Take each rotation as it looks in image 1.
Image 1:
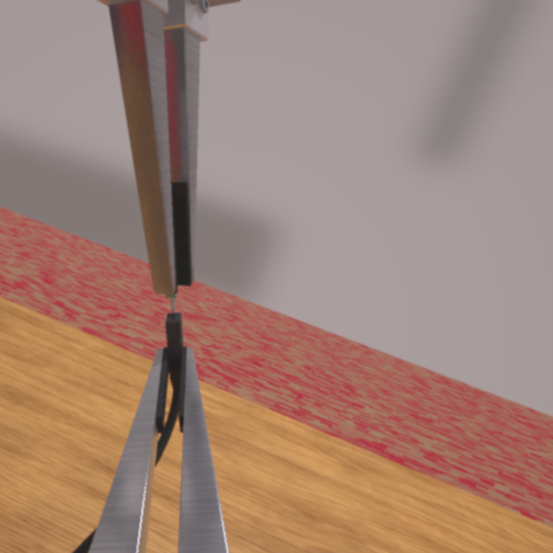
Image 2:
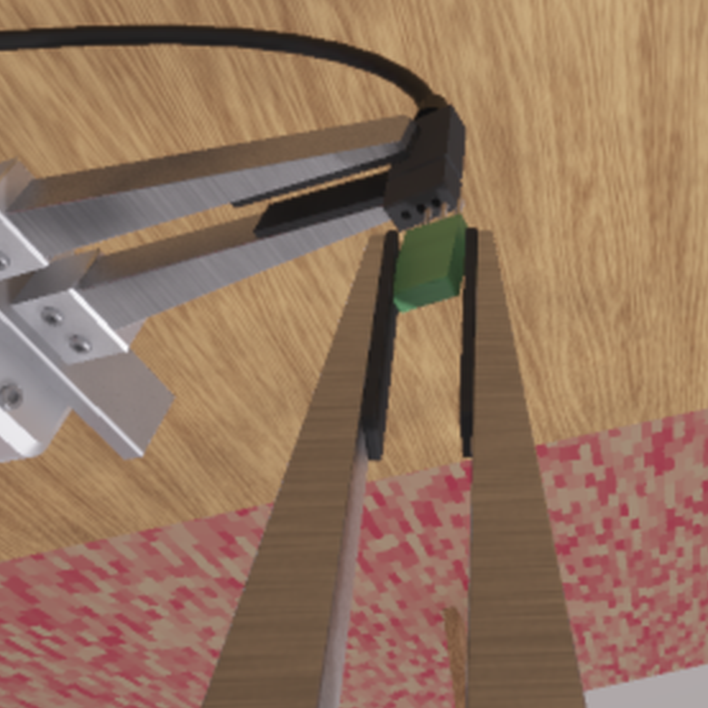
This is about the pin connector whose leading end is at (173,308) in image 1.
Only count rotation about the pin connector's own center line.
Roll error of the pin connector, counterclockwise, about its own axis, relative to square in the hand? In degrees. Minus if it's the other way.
23

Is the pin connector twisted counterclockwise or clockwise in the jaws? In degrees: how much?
counterclockwise, 23 deg
